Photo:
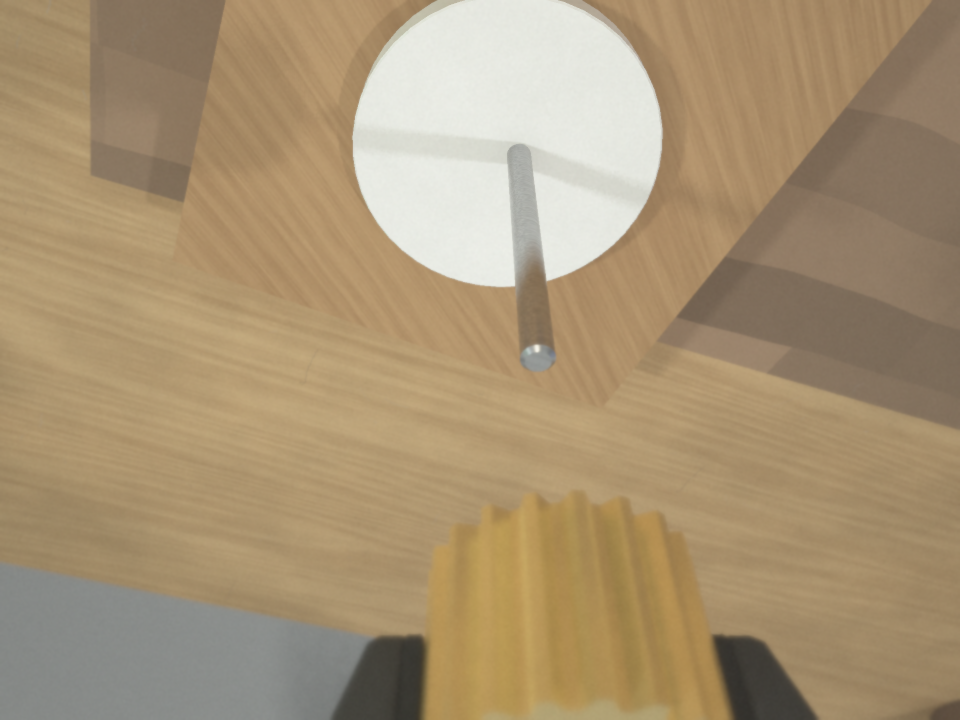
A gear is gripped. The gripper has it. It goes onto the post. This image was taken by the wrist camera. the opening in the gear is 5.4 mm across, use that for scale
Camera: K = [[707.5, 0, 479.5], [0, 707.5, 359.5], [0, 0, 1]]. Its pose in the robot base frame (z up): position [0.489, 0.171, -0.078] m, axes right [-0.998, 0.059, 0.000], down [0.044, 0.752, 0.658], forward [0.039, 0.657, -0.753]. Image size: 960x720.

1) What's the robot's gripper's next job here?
It's lined up and straight, so slide it straight on.

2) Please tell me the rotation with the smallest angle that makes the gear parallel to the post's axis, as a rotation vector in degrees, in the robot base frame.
[0, 0, 0]

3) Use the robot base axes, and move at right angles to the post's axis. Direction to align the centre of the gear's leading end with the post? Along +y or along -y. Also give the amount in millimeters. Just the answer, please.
0.0 mm
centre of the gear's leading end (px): [558, 571]
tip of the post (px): [538, 361]
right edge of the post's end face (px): [551, 360]
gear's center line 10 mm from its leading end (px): [567, 665]
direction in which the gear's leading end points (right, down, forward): [0.00, -0.66, 0.75]
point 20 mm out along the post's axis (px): [548, 472]
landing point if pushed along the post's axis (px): [538, 361]
